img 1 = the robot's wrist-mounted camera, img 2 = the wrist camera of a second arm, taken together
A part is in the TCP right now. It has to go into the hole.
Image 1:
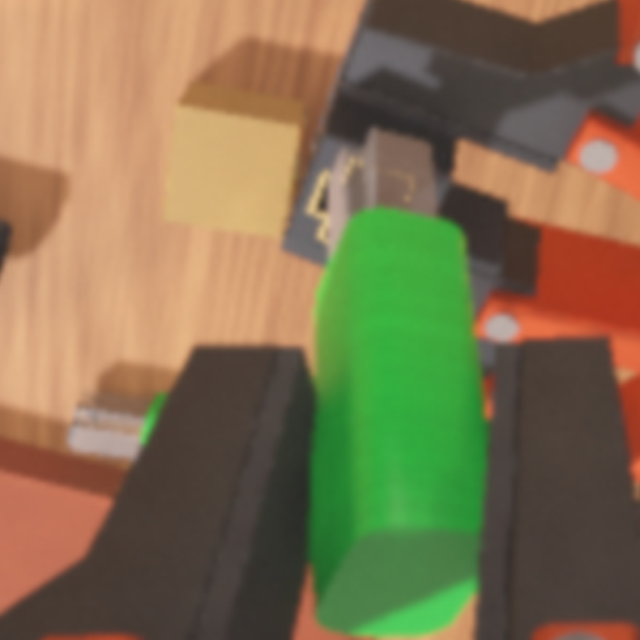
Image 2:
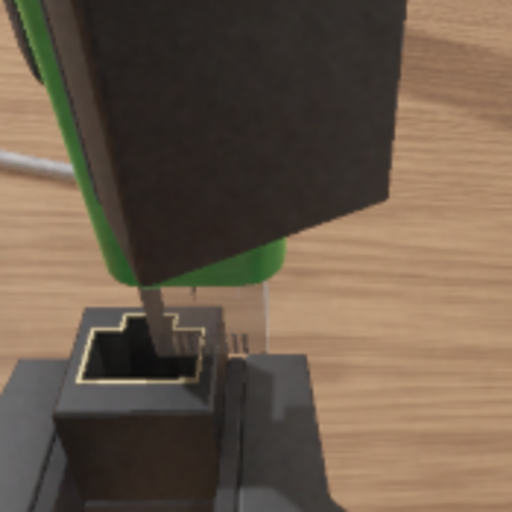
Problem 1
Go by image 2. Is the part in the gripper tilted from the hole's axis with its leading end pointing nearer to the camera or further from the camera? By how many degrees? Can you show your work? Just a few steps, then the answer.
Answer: If it were straight, the part would be seen about 44° from end-on
It's seen about 35° from end-on
Its back end leans 44 - 35 = 9° nearer to the camera, so its leading end points further from the camera
=> Further, 9 degrees

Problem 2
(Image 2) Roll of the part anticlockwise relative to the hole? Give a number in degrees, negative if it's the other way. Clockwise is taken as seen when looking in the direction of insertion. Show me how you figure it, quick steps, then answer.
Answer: Across its leading end, its midline runs from (161, 330) to (269, 328)
Matched to the hole, that would run from (161, 330) to (269, 328)
So it's rolled about 0°
=> 0

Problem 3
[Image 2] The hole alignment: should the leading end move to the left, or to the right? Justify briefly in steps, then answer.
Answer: Leading end at (215, 329), hole at (143, 354)
Gap along the axis ≈ 3.6 mm
Pushed straight in, it lands at (217, 352)
Its miss has a component of 74.1 px to the right
Scale that way ≈ 9.23 px/mm
Offset = 74.1 / 9.23 = 8.0 mm
=> Left
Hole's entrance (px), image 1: (367, 209)
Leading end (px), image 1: (384, 174)
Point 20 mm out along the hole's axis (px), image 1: (340, 326)
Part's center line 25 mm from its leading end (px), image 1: (393, 341)
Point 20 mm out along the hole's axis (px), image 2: (111, 209)
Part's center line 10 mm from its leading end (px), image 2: (204, 271)
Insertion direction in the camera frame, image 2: [0.01, 0.78, 0.63]
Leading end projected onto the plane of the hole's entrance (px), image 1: (388, 156)
